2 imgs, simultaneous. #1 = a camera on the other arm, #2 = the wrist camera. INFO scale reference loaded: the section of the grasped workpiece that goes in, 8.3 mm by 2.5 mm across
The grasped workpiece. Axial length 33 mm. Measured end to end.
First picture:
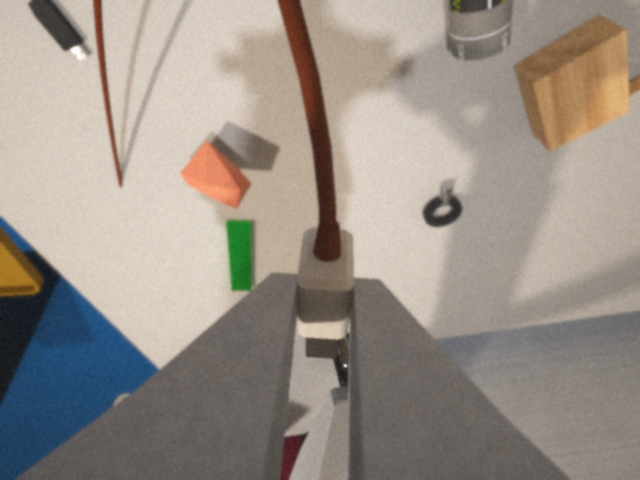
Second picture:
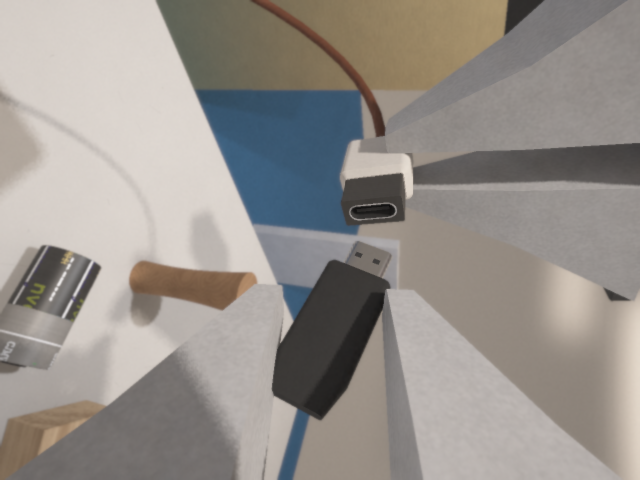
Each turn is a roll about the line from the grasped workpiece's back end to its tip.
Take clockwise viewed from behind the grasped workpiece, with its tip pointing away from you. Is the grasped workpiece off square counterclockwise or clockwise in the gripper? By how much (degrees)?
counterclockwise, 1°
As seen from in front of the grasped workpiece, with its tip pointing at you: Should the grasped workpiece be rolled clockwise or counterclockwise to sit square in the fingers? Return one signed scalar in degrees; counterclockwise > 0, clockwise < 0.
1
